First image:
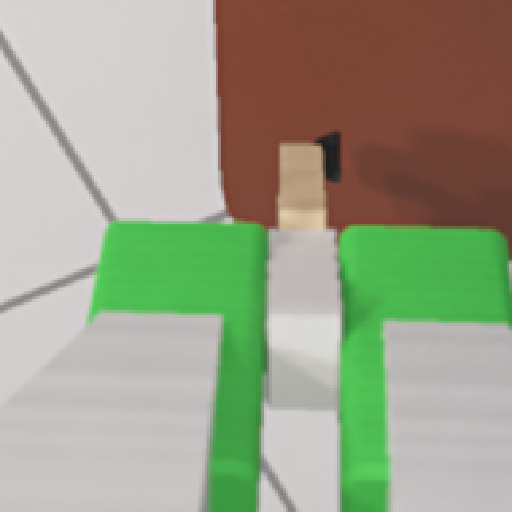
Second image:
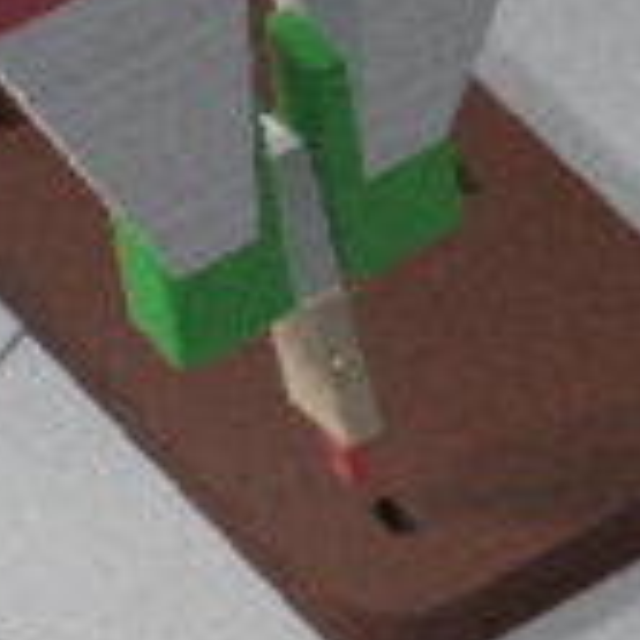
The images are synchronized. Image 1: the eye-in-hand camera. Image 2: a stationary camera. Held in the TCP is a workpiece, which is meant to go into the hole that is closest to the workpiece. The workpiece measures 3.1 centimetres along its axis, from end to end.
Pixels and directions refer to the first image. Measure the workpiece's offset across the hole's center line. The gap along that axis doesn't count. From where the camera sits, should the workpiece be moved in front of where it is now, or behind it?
behind

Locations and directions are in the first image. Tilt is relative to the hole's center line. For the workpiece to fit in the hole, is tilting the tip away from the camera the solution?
No

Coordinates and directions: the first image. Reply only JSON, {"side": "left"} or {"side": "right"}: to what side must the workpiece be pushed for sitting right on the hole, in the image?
{"side": "right"}
